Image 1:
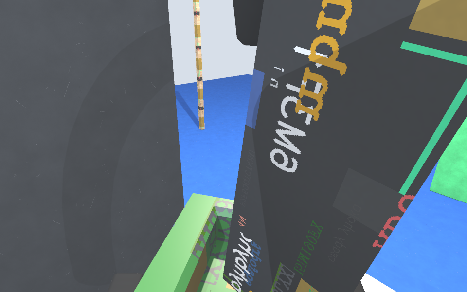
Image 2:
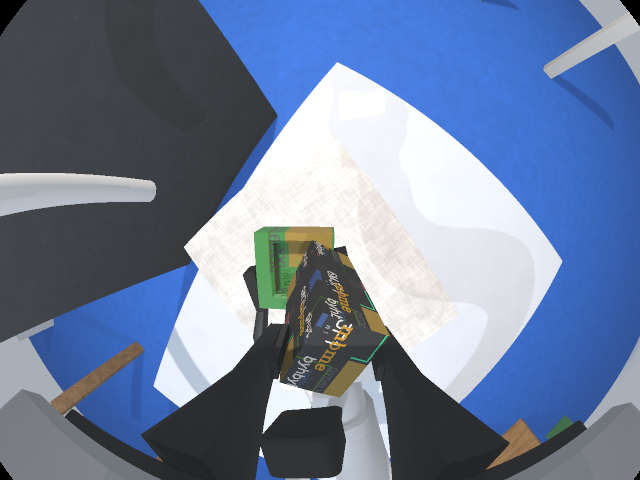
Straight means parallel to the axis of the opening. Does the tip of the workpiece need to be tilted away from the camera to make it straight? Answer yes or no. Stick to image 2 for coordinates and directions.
yes

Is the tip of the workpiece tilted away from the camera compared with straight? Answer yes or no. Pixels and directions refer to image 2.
no

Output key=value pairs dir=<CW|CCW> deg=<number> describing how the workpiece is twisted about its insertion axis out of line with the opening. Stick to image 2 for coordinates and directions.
dir=CW deg=26.5

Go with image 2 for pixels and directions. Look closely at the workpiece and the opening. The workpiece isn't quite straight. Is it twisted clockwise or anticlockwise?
clockwise

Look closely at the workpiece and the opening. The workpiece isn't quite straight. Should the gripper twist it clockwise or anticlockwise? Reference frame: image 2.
anticlockwise

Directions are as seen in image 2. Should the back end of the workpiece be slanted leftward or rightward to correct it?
It should be slanted leftward.

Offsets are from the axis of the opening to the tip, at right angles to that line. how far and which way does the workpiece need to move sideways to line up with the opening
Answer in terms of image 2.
14 mm left

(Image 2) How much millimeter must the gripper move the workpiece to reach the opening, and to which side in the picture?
14 mm to the left

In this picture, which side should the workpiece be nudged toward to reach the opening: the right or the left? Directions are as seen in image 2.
It should be nudged toward the left.

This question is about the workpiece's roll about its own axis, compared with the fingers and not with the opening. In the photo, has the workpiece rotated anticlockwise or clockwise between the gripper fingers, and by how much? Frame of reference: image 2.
It has rotated 26.7° clockwise between the fingers.

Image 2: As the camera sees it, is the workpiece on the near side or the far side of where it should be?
the near side

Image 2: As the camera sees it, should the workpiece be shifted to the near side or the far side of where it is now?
the far side

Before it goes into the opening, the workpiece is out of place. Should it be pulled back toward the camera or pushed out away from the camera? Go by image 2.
Pushed out
